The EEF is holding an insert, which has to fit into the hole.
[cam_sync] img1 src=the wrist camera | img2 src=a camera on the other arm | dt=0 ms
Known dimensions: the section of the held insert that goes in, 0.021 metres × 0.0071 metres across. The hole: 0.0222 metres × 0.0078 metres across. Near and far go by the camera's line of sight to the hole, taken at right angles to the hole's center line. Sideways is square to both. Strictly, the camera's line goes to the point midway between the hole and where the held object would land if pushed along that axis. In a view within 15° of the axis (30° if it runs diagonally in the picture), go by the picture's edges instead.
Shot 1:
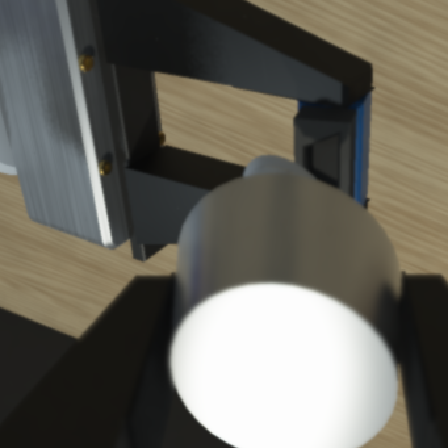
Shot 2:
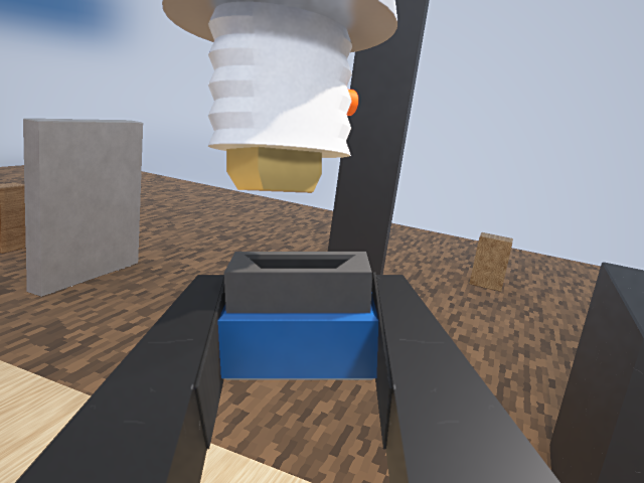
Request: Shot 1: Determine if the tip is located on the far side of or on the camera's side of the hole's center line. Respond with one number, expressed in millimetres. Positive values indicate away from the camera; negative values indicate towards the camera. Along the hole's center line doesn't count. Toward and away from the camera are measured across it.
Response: -1.6
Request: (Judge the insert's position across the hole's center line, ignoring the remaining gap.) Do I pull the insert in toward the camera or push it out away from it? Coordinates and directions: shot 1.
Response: Push it out away from the camera, 1.6 mm.
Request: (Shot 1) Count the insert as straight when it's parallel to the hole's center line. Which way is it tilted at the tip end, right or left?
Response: left
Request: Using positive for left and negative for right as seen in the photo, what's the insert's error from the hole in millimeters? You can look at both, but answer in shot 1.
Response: +3.9 mm
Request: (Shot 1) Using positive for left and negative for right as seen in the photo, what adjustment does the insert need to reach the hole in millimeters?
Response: -3.9 mm
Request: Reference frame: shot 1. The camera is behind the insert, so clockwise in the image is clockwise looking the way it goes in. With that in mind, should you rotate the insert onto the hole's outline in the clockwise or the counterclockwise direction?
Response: Rotate it in the clockwise direction.
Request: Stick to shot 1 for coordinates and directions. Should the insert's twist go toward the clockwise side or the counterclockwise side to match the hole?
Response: clockwise
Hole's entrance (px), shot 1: x=321, y=175
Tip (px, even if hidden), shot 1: x=294, y=192
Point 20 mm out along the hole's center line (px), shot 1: x=302, y=214
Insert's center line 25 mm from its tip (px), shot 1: x=291, y=254
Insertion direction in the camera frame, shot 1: [0.24, -0.50, 0.83]
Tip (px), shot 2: x=282, y=191
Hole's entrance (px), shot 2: x=299, y=261
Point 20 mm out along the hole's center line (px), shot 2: x=298, y=167
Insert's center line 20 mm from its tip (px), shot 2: x=283, y=89
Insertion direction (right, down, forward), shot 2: [0.00, 0.96, 0.28]
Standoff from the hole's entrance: 15.7 mm
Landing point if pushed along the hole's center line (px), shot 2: x=284, y=265
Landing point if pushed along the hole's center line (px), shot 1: x=310, y=163
